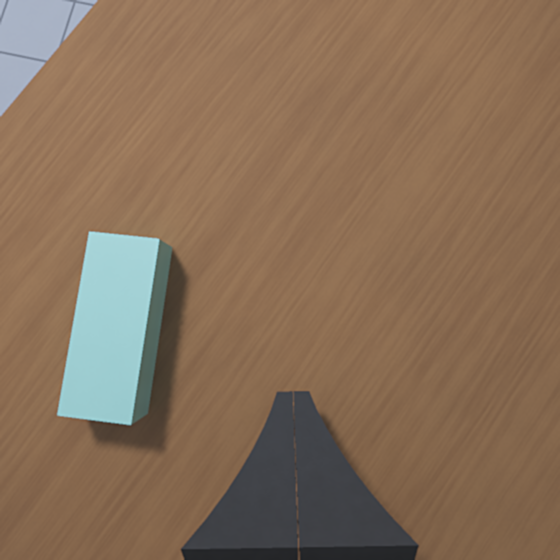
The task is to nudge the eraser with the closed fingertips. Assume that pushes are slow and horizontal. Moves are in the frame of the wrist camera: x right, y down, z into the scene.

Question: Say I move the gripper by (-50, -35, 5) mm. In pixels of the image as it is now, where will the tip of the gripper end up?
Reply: (137, 283)

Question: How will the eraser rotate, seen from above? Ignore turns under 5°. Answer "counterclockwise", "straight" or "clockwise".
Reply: counterclockwise
